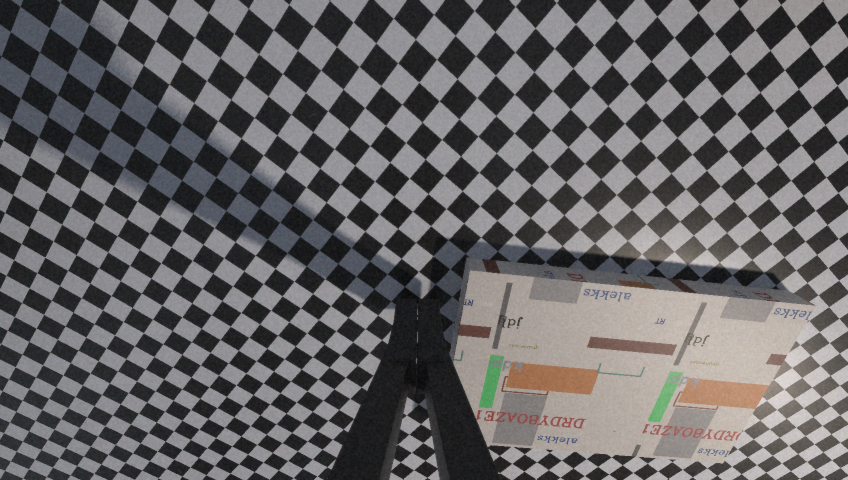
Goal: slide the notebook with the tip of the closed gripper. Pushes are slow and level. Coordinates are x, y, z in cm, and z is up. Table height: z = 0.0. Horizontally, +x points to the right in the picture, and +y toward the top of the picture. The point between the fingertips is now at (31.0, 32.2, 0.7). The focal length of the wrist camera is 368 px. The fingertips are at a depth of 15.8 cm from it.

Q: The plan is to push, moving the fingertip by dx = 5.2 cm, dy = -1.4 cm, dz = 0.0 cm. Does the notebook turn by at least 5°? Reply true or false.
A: false

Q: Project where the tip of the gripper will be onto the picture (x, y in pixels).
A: (534, 339)
